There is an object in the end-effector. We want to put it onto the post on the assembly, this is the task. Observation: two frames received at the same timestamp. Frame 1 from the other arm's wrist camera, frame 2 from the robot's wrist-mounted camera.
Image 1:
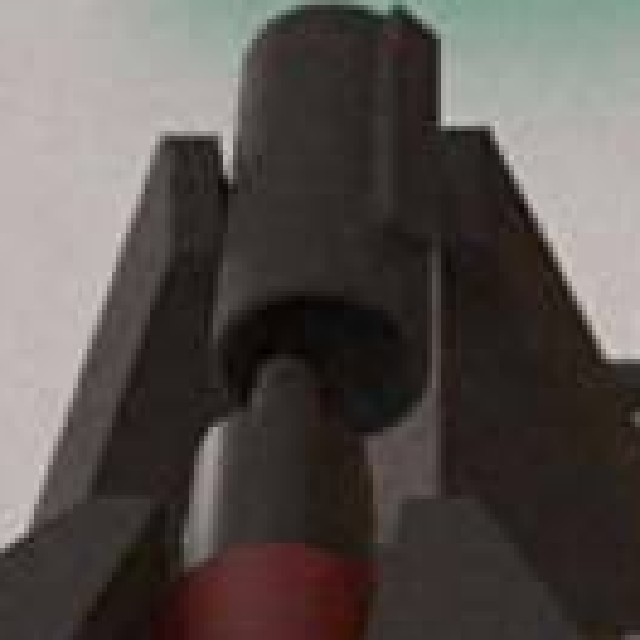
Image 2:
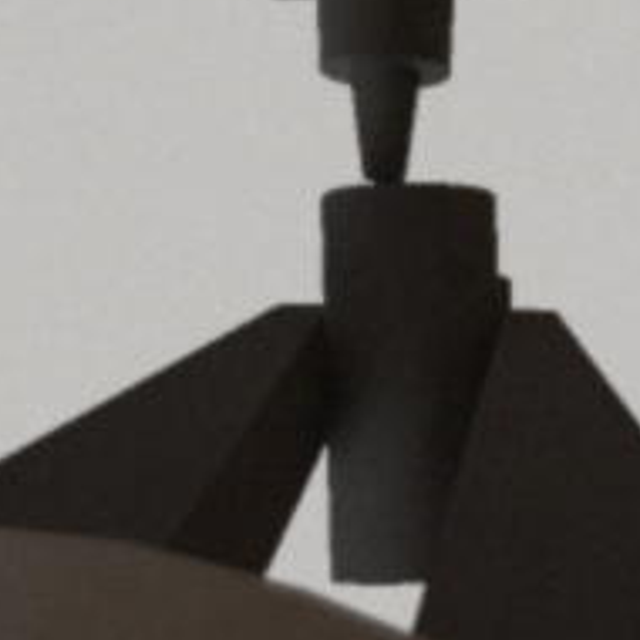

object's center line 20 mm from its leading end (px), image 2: x=414, y=398
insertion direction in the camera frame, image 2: [0.00, -1.00, 0.07]
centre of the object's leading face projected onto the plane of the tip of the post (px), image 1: x=321, y=384
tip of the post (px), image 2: x=384, y=178
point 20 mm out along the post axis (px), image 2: x=382, y=379
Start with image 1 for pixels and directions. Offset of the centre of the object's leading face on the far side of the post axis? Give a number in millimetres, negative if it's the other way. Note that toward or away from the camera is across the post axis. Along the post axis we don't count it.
0.5
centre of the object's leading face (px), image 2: x=409, y=195
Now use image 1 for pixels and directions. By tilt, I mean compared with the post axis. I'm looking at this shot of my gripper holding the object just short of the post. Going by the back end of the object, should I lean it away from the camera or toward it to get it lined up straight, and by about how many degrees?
Away from the camera, 3°
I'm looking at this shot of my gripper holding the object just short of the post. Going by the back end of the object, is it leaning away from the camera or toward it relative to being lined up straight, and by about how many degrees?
Toward the camera, 3°
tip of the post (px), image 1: x=287, y=378
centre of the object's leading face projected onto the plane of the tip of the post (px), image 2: x=409, y=176
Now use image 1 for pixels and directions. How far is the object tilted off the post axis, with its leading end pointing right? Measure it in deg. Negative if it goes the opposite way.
-1
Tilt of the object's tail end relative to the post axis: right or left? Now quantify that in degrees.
right, 1°
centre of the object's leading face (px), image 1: x=321, y=369
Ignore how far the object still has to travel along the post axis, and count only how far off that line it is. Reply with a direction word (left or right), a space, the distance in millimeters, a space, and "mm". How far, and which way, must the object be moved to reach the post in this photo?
left 2.6 mm
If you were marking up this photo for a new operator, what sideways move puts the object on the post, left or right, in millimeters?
Left, 2.6 mm
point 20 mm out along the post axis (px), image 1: x=292, y=224
